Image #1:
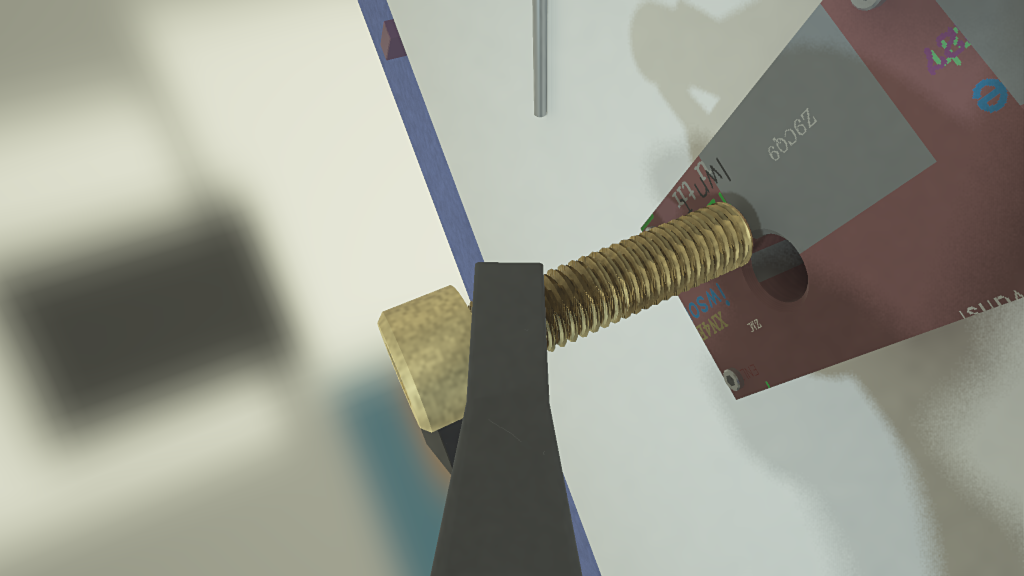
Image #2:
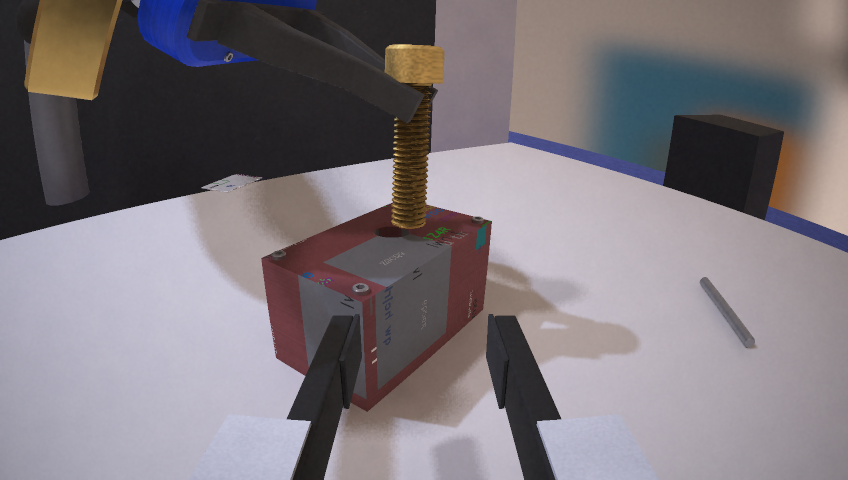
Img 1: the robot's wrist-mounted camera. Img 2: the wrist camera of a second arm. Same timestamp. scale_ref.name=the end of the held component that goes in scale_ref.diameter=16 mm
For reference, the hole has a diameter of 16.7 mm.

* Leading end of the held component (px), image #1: (729, 233)
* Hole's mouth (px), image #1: (772, 271)
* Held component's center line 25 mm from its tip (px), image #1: (636, 273)
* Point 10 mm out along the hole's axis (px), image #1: (737, 285)
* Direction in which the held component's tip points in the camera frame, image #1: [0.89, -0.36, 0.27]
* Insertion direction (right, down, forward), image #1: [0.89, -0.34, 0.30]
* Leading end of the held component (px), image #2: (408, 223)
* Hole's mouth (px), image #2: (391, 229)
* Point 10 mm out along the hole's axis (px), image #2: (391, 209)
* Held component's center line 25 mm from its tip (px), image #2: (410, 169)
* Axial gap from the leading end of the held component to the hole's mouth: 6.4 mm
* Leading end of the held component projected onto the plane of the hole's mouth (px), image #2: (408, 236)
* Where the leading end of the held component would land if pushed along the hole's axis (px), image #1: (751, 224)
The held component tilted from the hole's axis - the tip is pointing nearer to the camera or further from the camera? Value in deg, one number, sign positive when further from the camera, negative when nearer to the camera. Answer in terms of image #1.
-2
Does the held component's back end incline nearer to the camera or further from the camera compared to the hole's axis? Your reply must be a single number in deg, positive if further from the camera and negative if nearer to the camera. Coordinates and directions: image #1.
2
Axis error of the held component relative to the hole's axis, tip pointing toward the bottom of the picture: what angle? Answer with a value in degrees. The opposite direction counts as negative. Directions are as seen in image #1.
-1
